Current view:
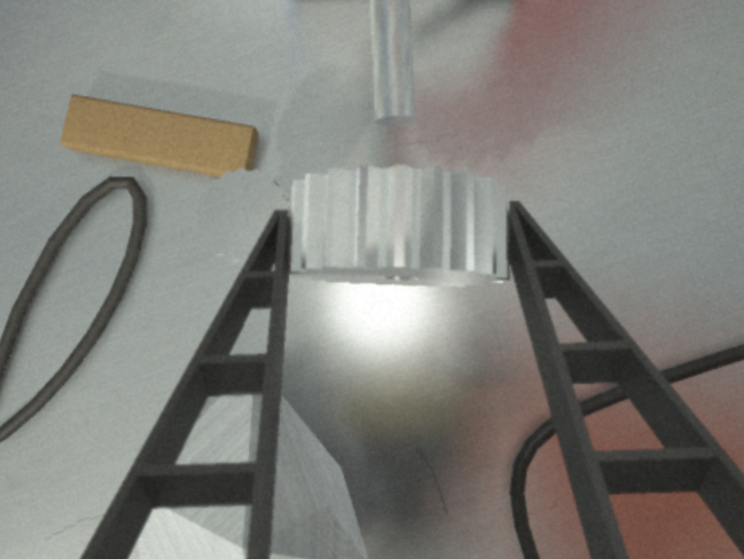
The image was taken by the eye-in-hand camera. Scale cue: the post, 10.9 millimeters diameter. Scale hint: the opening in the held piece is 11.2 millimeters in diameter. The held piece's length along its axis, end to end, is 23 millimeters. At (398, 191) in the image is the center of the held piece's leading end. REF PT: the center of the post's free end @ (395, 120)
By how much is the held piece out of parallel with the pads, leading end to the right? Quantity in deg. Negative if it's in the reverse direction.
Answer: 4
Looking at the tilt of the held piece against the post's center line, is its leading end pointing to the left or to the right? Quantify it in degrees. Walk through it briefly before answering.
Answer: Leading end at (398, 191)
20 mm back along its center line: (397, 266)
If it were straight, that would be at (402, 266)
The difference has a component of 5.0 px to the left
At about 3.83 px/mm, that's 5.0 / 3.83 = 1.3 mm
Its rear end leans asin(1.3 / 20) = 4° that way, so its leading end points to the right
=> 4 deg right
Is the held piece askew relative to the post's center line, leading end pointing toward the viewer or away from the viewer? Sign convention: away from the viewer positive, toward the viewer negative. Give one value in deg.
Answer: 4
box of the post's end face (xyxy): [375, 115, 415, 125]
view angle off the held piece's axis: 78 deg
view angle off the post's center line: 75 deg
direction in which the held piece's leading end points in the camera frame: [0.03, -0.99, 0.16]
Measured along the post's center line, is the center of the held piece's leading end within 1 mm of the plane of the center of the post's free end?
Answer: no
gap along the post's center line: 19.3 mm
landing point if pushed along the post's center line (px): (395, 120)
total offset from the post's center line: 0.1 mm
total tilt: 5 deg
